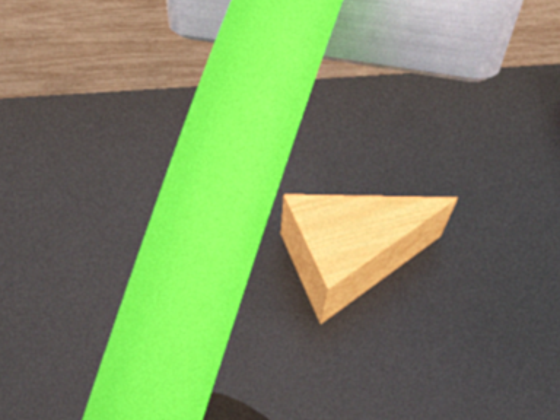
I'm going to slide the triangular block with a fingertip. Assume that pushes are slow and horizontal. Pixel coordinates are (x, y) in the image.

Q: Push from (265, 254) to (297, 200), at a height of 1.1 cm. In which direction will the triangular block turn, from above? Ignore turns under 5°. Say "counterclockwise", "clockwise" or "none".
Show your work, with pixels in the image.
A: In the image, it goes mostly up.
The center of mass is at (353, 244). Projected to the push's height, it's at (351, 252).
The push's line passes left of the center of mass.
Pushing up, left of the center of mass, turns it clockwise.
Answer: clockwise
